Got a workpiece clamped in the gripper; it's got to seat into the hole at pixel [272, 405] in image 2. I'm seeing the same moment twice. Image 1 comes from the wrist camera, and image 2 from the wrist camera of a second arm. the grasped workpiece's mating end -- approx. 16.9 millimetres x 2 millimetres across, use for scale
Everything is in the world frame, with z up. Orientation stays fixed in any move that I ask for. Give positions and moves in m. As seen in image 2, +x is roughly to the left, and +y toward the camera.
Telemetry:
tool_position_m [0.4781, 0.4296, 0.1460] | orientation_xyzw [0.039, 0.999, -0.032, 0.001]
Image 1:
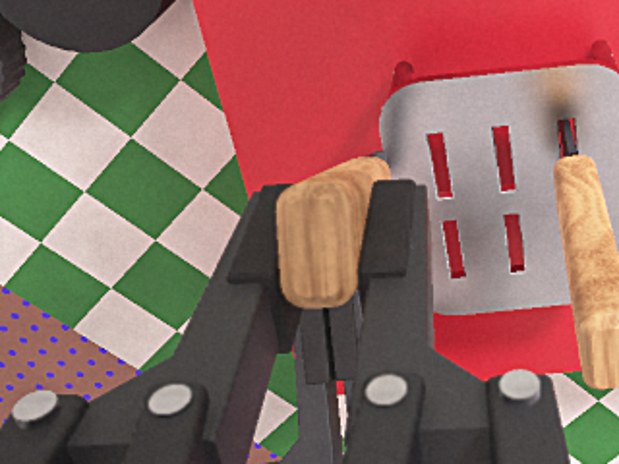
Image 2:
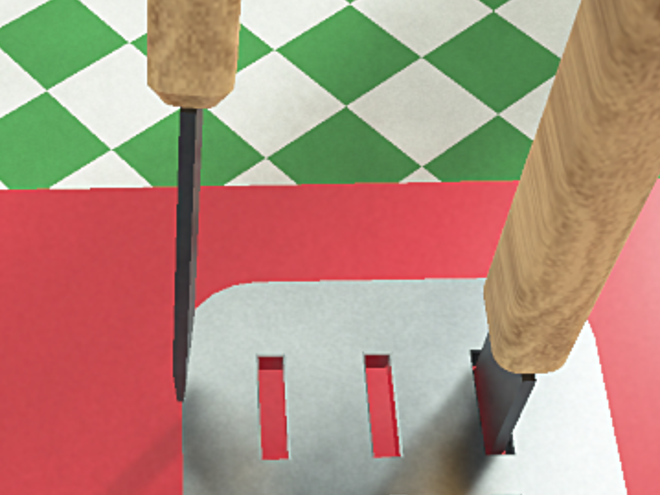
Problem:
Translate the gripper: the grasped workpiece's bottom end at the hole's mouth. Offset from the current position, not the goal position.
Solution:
[-0.0139, -0.0002, -0.0048]
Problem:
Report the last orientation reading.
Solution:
[0.039, 0.999, -0.032, 0.001]
